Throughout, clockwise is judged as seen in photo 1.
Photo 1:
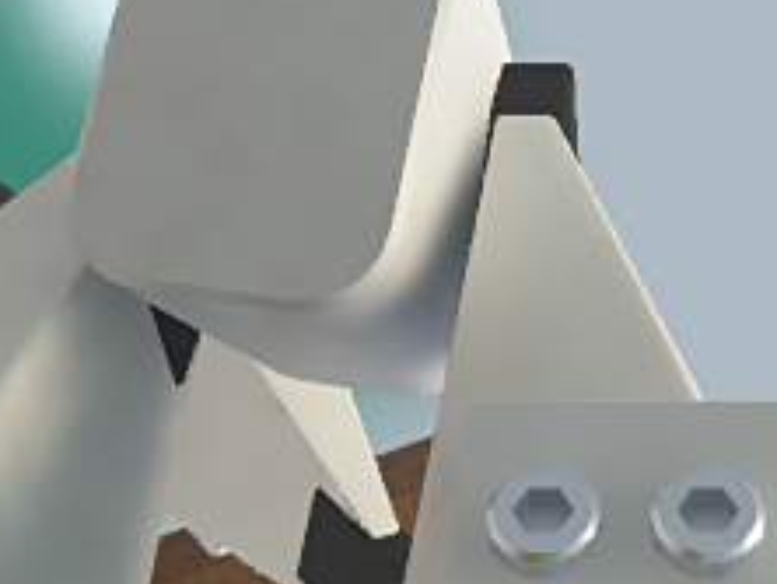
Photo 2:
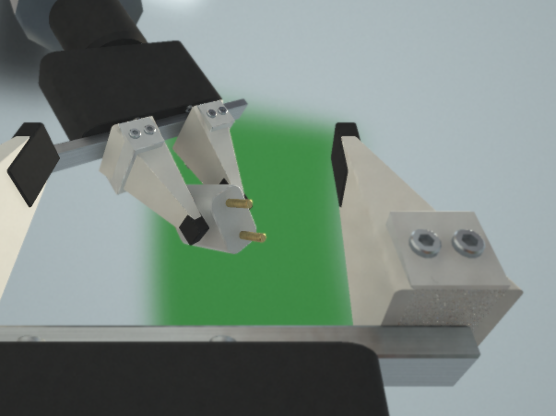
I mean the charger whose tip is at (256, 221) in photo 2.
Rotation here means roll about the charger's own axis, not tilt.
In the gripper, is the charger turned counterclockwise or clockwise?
Clockwise
